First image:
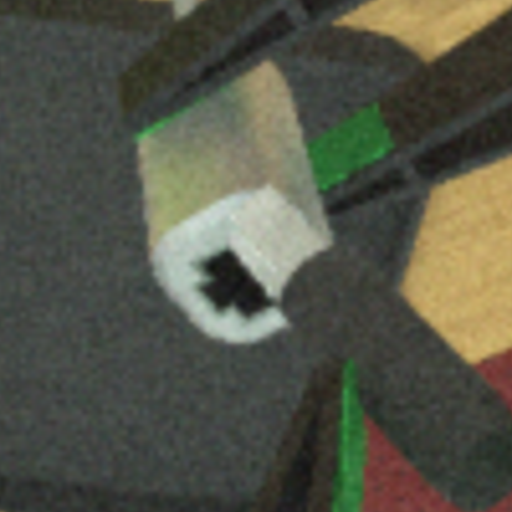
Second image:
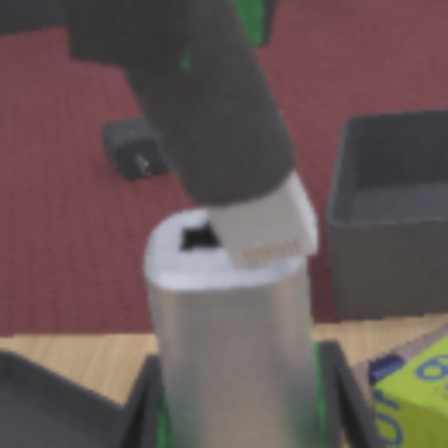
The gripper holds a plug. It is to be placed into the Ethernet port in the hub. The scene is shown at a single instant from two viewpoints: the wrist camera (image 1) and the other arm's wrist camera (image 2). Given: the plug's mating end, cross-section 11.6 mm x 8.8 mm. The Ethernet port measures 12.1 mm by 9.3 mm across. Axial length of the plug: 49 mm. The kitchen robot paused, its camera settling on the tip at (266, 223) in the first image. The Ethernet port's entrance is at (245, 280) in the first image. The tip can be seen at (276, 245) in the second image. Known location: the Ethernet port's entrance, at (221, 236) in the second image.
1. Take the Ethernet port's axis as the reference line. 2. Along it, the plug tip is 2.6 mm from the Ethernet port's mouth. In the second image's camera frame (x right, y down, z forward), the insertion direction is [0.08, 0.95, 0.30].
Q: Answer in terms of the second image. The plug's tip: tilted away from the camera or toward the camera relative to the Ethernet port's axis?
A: away

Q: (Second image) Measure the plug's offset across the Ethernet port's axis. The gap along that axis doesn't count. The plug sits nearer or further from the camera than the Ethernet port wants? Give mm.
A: Nearer, 8.6 mm.

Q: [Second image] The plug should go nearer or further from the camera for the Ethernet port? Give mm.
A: Further, 8.6 mm.

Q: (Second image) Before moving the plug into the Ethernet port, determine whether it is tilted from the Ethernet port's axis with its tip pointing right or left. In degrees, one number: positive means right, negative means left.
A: +14.3

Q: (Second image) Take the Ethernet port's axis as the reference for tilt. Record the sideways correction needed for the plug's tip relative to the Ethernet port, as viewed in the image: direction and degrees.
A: Left, 14.3°
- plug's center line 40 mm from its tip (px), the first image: (443, 418)
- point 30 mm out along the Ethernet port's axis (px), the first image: (277, 434)
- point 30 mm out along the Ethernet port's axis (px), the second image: (198, 44)
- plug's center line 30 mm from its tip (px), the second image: (201, 87)
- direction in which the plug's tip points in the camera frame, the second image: [0.30, 0.78, 0.55]
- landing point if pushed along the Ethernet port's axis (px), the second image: (278, 261)
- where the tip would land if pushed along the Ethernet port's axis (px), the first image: (264, 211)
